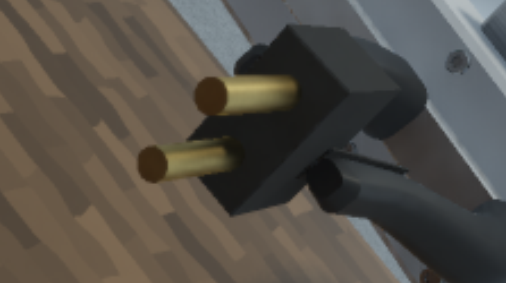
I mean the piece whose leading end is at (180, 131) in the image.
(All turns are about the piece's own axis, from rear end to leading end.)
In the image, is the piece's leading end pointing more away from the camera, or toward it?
Toward
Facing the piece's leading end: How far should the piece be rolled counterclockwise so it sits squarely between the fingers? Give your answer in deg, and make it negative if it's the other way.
-5
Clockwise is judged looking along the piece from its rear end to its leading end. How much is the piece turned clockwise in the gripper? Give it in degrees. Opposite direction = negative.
5
